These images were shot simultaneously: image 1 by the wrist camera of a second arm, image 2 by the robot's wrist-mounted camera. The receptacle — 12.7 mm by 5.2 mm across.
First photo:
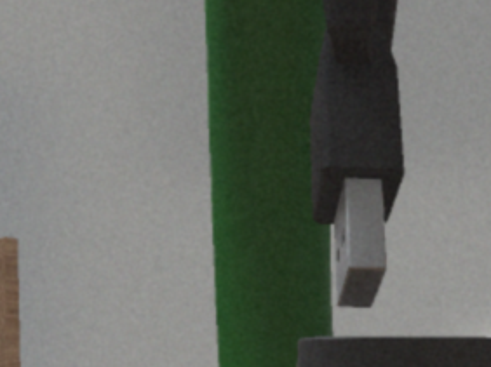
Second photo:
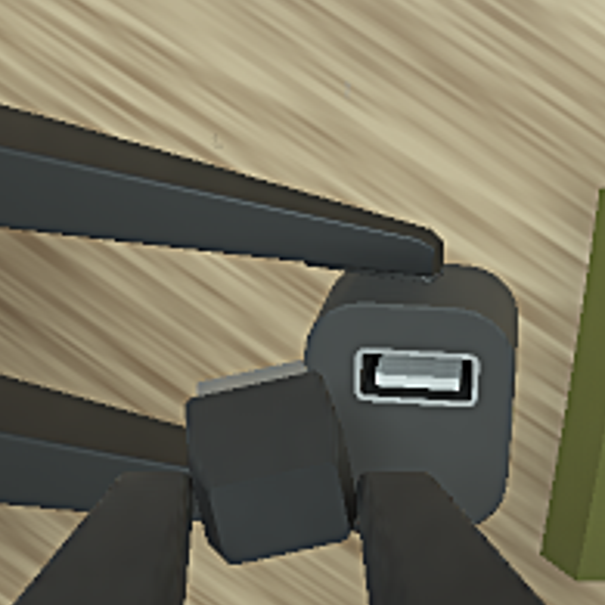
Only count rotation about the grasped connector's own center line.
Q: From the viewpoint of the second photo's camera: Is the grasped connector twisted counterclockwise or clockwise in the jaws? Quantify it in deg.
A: 12 degrees counterclockwise
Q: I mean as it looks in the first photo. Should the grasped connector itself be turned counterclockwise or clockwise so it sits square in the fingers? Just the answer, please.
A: counterclockwise
